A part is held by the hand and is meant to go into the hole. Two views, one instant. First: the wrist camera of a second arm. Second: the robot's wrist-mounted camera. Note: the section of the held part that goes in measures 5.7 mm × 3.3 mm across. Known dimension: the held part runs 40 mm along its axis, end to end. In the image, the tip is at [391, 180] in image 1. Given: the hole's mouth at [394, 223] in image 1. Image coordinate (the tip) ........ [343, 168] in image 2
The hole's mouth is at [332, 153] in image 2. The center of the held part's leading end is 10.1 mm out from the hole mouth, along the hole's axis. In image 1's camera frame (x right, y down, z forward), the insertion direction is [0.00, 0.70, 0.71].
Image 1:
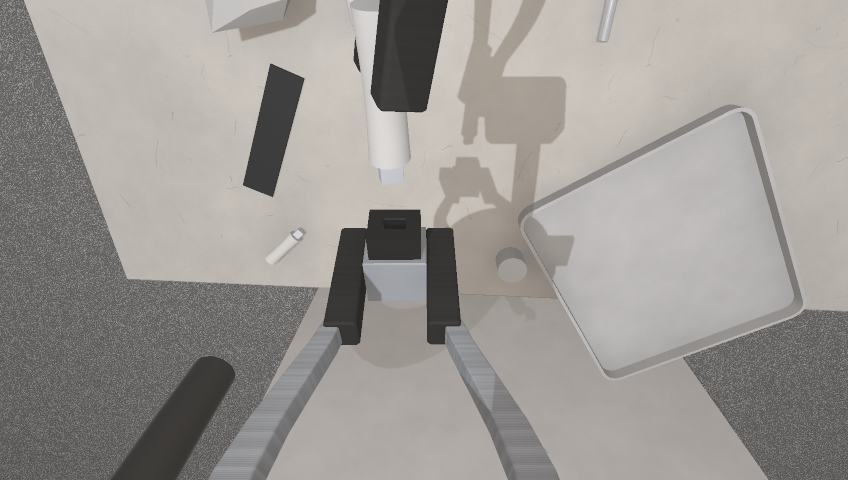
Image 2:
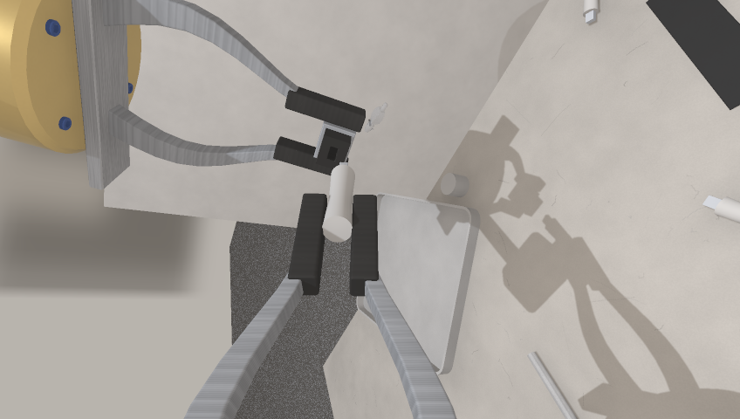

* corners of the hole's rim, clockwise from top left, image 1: [383, 219], [406, 219], [405, 228], [382, 228]
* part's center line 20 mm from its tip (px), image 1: [385, 106]
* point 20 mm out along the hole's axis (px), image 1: [389, 159]
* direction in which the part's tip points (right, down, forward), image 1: [0.01, 0.70, 0.71]
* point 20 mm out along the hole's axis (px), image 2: [328, 177]
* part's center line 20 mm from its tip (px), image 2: [341, 194]
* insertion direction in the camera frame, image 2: [0.00, -0.57, 0.82]
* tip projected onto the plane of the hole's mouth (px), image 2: [345, 157]
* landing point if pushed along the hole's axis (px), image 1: [393, 210]

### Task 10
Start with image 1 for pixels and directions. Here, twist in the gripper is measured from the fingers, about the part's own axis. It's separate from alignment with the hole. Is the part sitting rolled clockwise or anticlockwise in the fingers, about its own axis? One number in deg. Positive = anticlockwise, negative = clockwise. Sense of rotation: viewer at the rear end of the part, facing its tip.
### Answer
0

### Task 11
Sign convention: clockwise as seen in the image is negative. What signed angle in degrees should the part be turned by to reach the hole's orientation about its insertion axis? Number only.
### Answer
-18

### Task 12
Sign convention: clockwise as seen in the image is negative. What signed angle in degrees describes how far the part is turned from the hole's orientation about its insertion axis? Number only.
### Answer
18

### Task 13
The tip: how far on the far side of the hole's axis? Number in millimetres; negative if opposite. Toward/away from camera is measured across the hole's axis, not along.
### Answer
5

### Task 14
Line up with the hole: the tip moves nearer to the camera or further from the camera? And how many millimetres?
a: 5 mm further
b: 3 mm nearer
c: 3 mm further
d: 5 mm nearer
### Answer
d

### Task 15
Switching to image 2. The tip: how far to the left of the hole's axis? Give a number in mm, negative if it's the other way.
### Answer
-5
